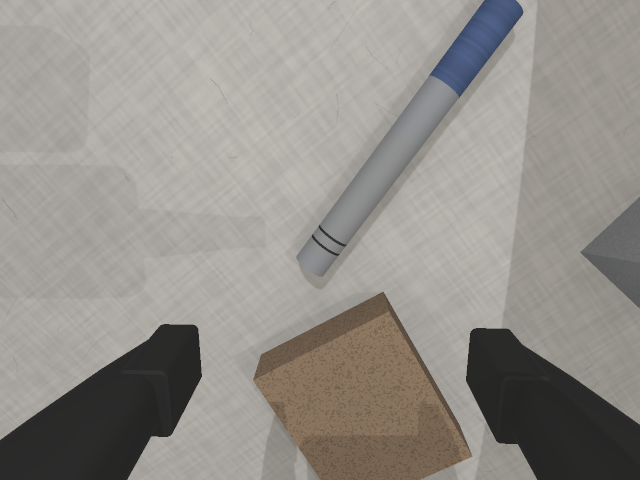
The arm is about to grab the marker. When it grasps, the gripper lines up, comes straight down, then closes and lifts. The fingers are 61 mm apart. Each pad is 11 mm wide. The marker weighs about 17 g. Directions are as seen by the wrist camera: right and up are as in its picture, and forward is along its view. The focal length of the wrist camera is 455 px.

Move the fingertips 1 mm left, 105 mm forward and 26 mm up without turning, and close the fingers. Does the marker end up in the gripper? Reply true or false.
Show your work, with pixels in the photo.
Open fingertips: (257, 239) and (390, 240)
Their height above the table: 14 mm
Way in: clear.
The fingers overlap it by 2 mm from their tips.
They meet a corner or a slope.
That's too steep for friction to hold.
Answer: false
